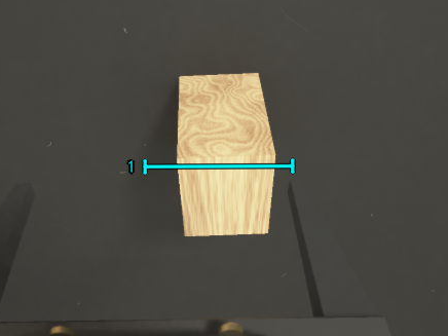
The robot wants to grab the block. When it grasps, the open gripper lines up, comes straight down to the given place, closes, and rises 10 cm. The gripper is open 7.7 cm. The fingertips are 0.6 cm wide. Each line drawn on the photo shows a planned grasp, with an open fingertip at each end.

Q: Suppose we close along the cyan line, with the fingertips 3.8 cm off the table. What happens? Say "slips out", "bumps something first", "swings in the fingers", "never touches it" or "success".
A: success
